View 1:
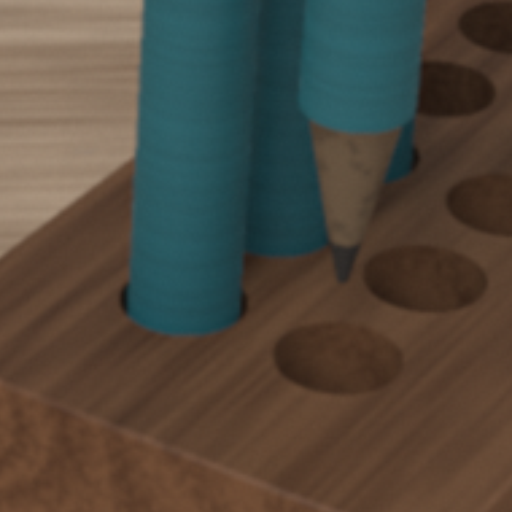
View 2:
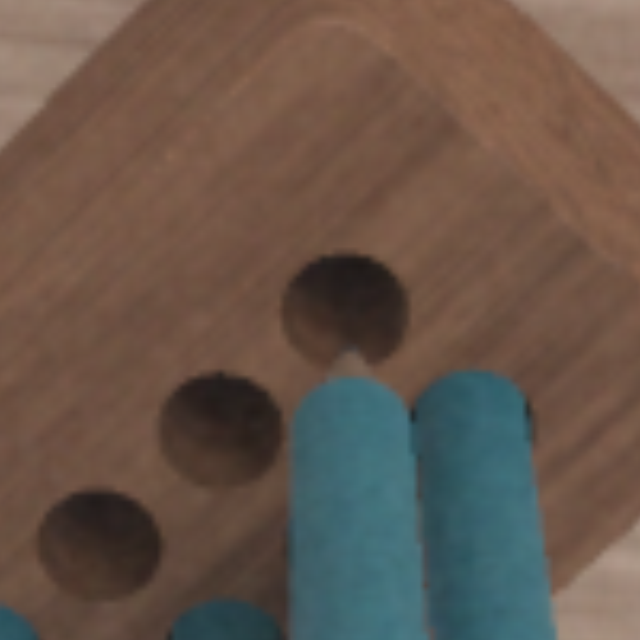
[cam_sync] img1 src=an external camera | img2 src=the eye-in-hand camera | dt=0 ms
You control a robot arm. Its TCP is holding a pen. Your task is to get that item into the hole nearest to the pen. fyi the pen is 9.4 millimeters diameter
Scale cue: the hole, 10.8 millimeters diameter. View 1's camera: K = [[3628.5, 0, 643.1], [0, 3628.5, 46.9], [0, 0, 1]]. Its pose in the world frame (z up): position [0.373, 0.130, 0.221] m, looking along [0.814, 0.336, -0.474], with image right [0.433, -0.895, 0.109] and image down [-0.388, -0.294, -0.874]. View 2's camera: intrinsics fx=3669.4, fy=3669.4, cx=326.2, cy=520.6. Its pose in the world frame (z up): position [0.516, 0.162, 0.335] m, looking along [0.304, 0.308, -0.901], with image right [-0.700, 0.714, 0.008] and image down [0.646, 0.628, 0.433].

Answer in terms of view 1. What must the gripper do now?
It's lined up and straight, so guide it straight in.
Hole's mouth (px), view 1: (338, 357)
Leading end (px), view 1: (342, 280)
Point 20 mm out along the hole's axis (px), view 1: (355, 149)
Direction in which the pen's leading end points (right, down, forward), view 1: [-0.11, 0.87, 0.48]
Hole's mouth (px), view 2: (344, 313)
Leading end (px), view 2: (348, 348)
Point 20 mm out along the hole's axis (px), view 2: (348, 411)
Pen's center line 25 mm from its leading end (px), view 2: (353, 478)
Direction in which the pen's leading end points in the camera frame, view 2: [-0.01, -0.43, 0.90]
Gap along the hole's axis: 8 mm
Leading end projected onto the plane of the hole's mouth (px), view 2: (347, 312)
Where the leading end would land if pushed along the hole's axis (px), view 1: (335, 358)
